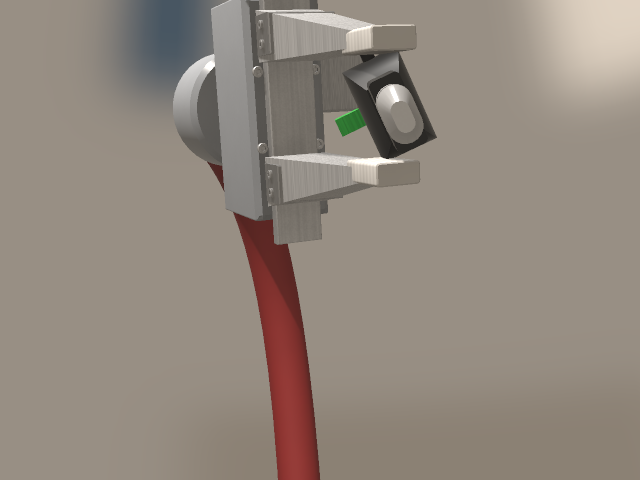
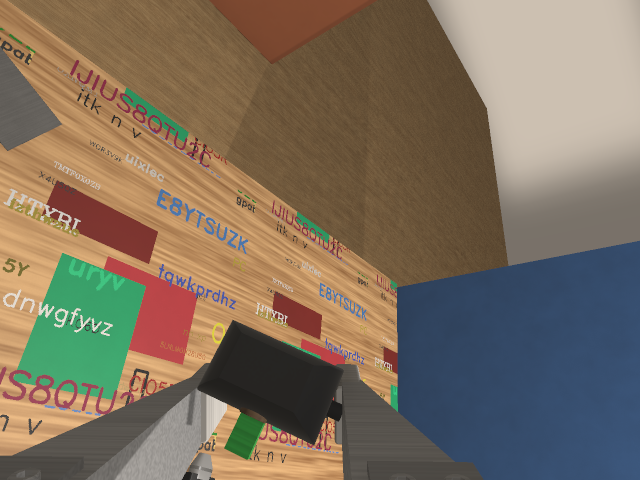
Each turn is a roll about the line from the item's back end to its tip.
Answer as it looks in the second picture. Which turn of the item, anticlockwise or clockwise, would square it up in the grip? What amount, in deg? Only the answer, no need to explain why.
Anticlockwise, 23 degrees
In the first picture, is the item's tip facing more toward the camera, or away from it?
Toward
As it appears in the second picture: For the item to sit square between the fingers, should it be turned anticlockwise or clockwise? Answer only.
Anticlockwise
